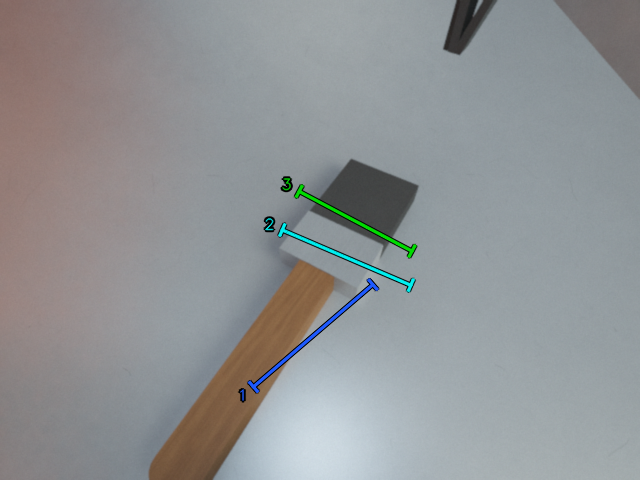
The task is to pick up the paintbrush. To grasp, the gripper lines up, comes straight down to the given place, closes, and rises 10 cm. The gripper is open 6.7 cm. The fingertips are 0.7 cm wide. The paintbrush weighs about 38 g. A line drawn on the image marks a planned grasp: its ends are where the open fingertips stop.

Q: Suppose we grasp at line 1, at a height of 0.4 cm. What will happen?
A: A finger hits the paintbrush on the way in.

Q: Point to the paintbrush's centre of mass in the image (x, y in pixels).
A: (318, 272)
